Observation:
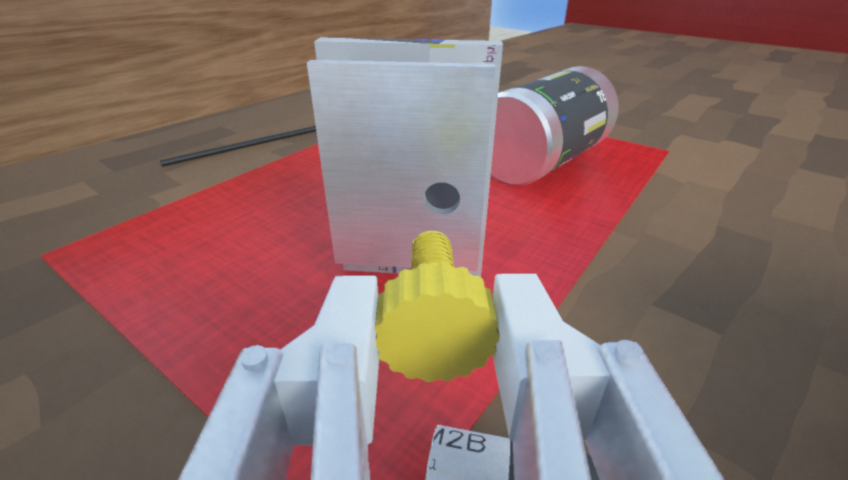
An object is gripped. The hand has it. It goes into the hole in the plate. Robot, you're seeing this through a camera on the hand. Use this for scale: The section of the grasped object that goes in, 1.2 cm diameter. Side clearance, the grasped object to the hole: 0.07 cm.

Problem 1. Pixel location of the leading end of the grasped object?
[431, 246]

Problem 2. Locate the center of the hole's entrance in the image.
[442, 198]

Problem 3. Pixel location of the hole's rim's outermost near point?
[444, 182]

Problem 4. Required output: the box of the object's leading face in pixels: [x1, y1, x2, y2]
[411, 230, 450, 262]

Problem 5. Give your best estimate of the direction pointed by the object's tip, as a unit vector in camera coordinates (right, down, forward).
[-0.02, -0.57, 0.82]

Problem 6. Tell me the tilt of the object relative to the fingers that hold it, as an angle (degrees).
0°

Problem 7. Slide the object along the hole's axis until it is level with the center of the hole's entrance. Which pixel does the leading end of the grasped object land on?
[439, 189]

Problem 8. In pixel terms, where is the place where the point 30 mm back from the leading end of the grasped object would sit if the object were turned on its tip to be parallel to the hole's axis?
[421, 318]

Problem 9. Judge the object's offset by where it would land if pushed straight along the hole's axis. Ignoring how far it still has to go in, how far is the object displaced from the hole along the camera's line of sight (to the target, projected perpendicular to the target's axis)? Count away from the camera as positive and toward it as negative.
-3.4 mm

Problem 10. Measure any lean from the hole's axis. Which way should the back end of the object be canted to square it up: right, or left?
It should be canted left.

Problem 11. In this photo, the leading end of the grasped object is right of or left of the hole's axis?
Left

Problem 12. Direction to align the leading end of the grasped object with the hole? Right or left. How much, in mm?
Right, 1.4 mm

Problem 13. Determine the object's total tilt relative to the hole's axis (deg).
7°
